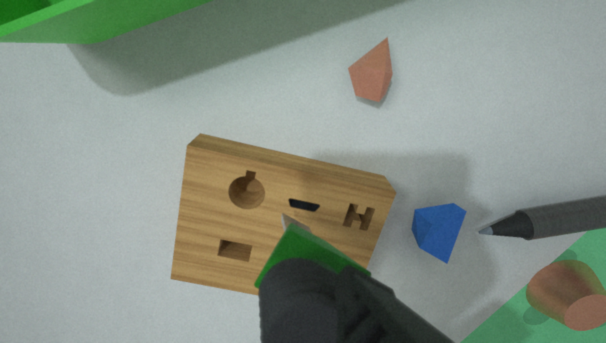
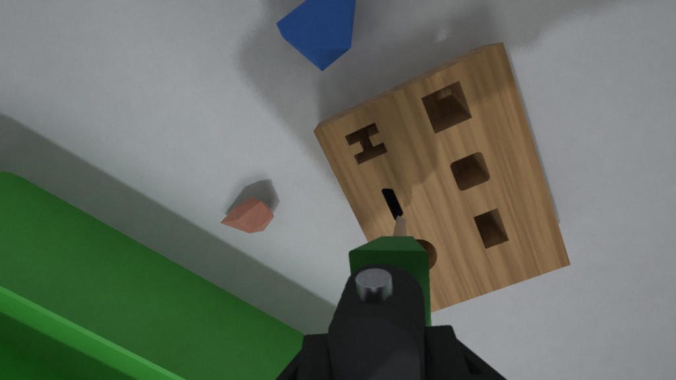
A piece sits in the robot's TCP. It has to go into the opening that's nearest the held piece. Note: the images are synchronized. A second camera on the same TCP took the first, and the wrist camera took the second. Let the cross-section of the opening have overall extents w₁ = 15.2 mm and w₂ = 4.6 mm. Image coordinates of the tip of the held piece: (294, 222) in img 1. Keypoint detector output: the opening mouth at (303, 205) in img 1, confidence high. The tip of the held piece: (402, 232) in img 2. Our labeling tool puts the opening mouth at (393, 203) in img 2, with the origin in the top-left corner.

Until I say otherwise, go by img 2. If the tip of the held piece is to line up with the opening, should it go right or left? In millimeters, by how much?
left, 1 mm
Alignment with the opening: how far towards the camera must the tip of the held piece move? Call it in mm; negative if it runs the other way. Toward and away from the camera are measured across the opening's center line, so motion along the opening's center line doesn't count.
5
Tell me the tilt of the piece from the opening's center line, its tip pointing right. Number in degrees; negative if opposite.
10
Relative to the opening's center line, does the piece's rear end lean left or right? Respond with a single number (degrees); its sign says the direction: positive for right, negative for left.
-10
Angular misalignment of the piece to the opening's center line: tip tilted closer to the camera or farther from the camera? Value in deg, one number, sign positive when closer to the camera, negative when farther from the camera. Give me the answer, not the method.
-4
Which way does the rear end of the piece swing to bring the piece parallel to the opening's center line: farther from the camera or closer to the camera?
farther
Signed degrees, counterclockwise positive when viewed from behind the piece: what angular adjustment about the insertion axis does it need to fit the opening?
+19
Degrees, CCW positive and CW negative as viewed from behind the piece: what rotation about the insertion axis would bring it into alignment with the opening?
19°
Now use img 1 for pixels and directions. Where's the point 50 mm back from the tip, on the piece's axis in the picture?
(319, 294)
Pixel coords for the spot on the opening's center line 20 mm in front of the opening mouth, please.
(304, 227)
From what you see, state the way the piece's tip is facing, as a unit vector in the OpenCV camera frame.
[-0.14, -0.23, 0.96]
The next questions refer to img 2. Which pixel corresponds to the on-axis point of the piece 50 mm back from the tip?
(387, 321)
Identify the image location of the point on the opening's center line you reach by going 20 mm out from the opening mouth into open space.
(398, 224)
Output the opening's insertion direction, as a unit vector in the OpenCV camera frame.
[0.04, -0.33, 0.94]
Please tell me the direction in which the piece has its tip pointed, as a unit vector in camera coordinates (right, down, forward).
[0.24, -0.30, 0.92]
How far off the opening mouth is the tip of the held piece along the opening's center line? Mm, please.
18 mm
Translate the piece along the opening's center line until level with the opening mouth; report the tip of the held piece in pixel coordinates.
(397, 213)
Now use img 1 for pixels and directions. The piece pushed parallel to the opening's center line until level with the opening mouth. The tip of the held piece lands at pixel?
(294, 203)
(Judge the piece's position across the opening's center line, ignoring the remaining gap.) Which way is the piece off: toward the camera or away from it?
Toward the camera, 1 mm.
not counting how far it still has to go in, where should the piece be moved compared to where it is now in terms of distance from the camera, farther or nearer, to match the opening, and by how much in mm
farther, 1 mm
